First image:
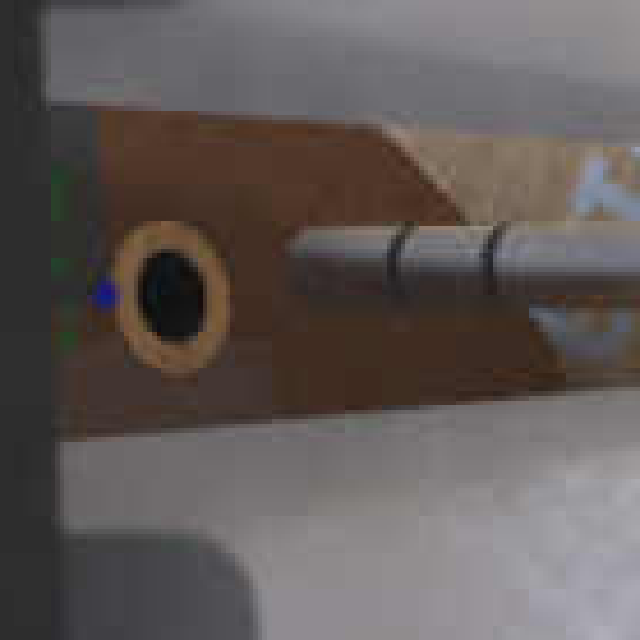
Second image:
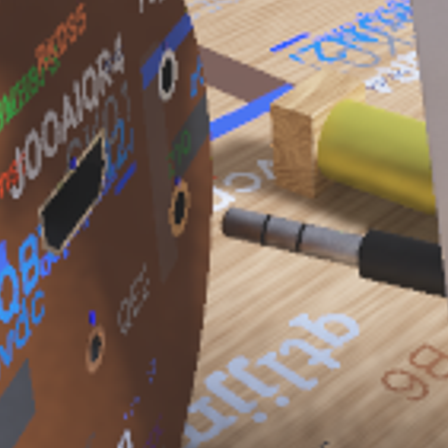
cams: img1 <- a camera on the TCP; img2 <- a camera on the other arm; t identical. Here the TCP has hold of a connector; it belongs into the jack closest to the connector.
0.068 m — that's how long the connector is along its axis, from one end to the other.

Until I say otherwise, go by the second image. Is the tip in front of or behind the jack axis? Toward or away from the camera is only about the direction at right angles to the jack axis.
Behind
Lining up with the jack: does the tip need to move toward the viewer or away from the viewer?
Toward
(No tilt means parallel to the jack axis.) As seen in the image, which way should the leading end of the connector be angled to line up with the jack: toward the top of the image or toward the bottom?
bottom
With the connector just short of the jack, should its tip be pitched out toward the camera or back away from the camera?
Out toward the camera
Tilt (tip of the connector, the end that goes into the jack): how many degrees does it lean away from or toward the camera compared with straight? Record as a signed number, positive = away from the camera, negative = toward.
2°
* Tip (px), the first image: (303, 269)
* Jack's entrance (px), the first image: (171, 296)
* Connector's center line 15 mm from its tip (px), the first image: (487, 268)
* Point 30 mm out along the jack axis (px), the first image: (526, 259)
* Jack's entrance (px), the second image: (179, 208)
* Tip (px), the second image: (225, 220)
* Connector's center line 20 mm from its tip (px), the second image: (317, 242)
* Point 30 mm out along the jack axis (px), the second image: (321, 224)
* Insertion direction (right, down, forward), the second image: [-0.95, -0.05, 0.31]
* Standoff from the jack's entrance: 9 mm
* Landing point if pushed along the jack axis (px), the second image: (182, 215)
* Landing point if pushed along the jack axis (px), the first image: (197, 281)
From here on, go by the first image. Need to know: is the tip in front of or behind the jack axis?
Behind
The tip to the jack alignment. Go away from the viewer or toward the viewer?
Toward
